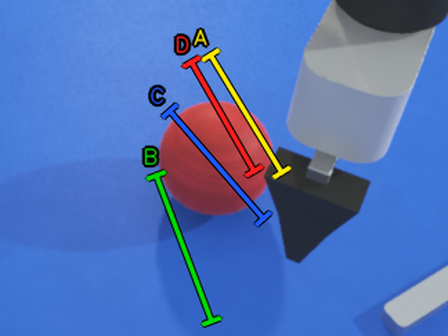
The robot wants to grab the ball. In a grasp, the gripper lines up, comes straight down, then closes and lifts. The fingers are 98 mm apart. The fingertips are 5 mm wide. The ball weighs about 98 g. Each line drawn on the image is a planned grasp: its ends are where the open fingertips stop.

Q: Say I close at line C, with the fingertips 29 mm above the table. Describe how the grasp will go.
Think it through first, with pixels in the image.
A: Open fingertips: [169, 111] and [263, 218]
Way in: clear.
The fingers overlap it by 38 mm from their tips.
Width at the pads: 67 mm
Once gripped, the pads press on it head-on.
Weight: about 98 g
Center of mass: [215, 158], 1 mm horizontally from the middle of where it's gripped
The pads can hold that.
Answer: It's held firmly, and lifts cleanly.
